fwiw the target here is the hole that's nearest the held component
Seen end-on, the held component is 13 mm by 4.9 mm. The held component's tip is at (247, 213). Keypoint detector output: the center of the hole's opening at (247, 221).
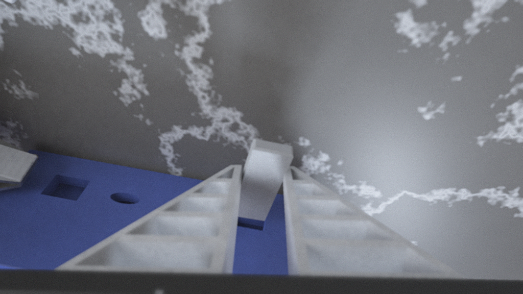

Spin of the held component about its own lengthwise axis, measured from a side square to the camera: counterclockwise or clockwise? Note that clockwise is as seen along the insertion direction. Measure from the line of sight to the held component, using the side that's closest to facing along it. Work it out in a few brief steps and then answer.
Across its tip, its midline runs from (232, 211) to (262, 216)
Square to the camera, that would run from (233, 208) to (262, 219)
So it's rolled about 15° counterclockwise
=> counterclockwise
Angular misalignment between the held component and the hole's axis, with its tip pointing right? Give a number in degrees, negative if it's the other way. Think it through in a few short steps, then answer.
Tip at (247, 213)
30 mm back along its center line: (267, 162)
If it were straight, that would be at (252, 157)
The difference has a component of 15.1 px right
At about 3.04 px/mm, that's 15.1 / 3.04 = 5.0 mm
Its rear end leans asin(5.0 / 30) = 10° that way, so its tip points left
=> -10
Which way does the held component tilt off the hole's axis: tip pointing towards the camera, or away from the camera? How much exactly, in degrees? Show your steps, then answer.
Tip at (247, 213)
30 mm back along its center line: (267, 162)
If it were straight, that would be at (252, 157)
The difference has a component of 2.9 px towards the camera
At about 2.12 px/mm, that's 2.9 / 2.12 = 1.4 mm
Its rear end leans asin(1.4 / 30) = 3° that way, so its tip points away from the camera
=> 3 degrees away
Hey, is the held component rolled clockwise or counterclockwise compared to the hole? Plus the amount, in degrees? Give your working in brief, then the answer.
Across its tip, its midline runs from (232, 211) to (262, 216)
Matched to the hole, that would run from (233, 209) to (262, 218)
So it's rolled about 9° counterclockwise
=> 9 degrees counterclockwise
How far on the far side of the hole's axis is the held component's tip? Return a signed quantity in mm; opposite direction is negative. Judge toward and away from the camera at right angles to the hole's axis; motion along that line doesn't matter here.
0.0
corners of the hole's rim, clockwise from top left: (232, 212), (265, 218), (262, 229), (229, 223)
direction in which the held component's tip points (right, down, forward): [-0.24, 0.68, 0.69]
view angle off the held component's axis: 36 degrees
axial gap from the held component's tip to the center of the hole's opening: 4.6 mm
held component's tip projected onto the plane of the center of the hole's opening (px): (247, 221)
